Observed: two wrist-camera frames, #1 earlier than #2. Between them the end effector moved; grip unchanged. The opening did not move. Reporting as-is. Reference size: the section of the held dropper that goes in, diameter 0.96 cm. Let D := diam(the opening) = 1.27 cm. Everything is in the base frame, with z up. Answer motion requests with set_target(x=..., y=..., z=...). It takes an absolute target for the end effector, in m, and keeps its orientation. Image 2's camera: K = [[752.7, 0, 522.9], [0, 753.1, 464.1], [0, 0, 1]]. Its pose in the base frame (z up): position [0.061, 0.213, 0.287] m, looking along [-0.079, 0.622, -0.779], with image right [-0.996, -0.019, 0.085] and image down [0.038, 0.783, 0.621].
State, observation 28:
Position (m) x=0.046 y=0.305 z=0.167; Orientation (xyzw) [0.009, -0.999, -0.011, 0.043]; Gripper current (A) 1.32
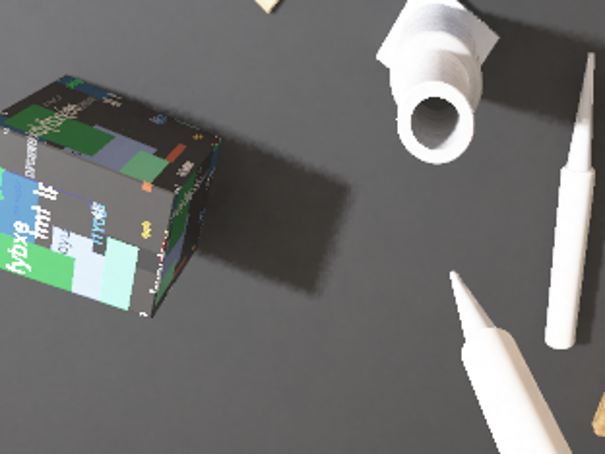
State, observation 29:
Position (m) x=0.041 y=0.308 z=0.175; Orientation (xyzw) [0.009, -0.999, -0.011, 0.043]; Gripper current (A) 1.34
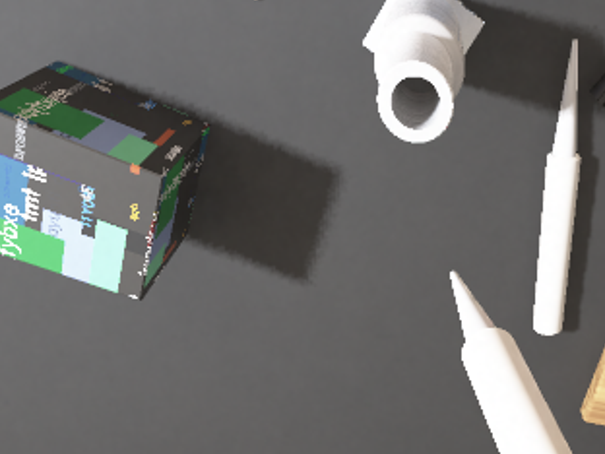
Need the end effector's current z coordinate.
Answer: 0.175 m
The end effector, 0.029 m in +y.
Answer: set_target(x=0.041, y=0.337, z=0.175)
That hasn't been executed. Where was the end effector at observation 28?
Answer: x=0.046 y=0.305 z=0.167
